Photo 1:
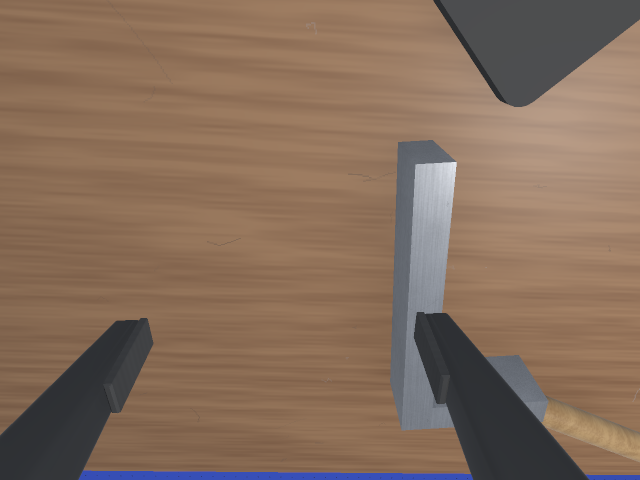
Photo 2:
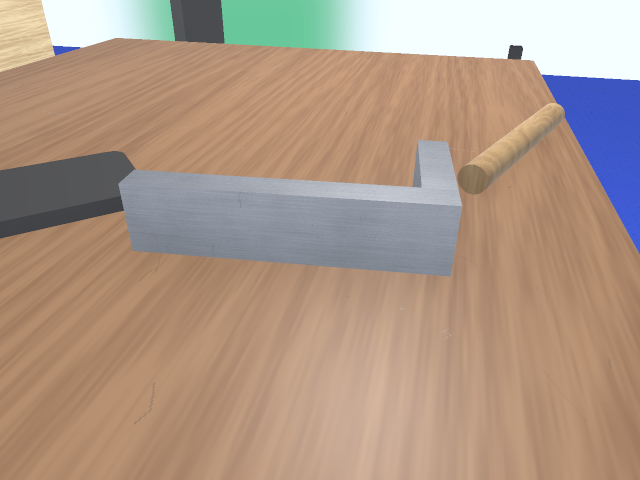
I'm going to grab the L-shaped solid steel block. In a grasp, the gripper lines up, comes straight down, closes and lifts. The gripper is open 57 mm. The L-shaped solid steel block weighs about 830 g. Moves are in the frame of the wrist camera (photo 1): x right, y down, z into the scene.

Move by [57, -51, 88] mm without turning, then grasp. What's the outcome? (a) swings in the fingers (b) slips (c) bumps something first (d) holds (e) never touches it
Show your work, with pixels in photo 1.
Open fingertips: [369, 165] and [503, 163]
Their height above the table: 13 mm
Way in: clear.
The fingers overlap it by 20 mm from their tips.
Width at the pads: 15 mm
Once gripped, the pads press on it head-on.
Weight: about 830 g
Center of mass: [435, 327], 85 mm horizontally from the middle of where it's gripped
That's more twist than the pads can resist.
Answer: a
